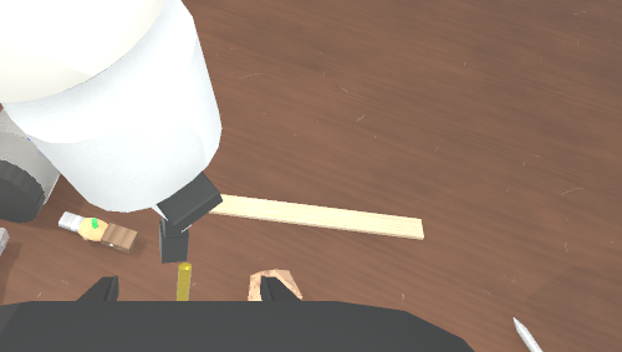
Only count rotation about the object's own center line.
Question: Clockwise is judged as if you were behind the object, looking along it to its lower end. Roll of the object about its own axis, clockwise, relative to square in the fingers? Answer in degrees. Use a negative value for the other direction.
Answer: +25.0
